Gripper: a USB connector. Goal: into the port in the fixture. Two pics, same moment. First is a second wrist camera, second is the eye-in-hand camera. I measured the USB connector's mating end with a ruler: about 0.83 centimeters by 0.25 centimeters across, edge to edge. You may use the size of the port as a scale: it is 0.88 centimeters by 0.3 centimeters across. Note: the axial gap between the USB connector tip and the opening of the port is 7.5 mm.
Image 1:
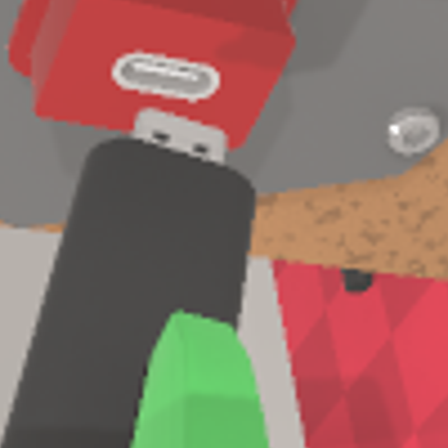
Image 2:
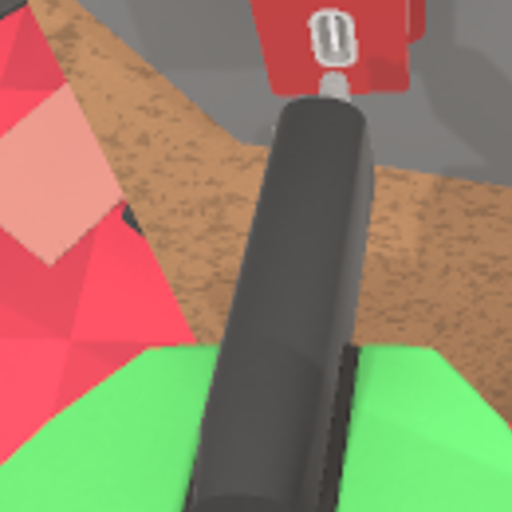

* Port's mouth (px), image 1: [167, 76]
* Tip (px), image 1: [182, 126]
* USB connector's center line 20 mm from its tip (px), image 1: [145, 301]
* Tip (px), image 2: [338, 101]
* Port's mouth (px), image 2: [333, 39]
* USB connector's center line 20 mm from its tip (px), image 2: [308, 254]
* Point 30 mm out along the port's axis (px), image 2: [326, 309]
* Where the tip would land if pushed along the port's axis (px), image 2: [339, 40]
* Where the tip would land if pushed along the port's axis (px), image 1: [172, 72]
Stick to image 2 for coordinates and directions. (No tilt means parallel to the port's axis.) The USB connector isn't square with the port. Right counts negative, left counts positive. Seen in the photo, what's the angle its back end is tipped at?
6.7°
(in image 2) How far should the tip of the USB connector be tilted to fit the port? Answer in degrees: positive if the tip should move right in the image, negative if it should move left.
-6.7°
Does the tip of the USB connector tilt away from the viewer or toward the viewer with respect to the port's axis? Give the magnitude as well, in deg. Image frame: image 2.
14.3° away
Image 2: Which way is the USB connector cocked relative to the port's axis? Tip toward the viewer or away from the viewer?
Away
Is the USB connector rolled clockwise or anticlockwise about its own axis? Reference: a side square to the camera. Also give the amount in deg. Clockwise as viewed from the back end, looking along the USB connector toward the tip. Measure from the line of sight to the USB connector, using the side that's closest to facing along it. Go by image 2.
14.7° anticlockwise
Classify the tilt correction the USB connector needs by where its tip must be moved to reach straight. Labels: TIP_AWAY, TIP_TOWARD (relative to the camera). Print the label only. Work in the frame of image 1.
TIP_TOWARD
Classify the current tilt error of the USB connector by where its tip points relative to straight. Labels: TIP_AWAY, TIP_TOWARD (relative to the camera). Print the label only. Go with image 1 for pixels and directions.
TIP_AWAY
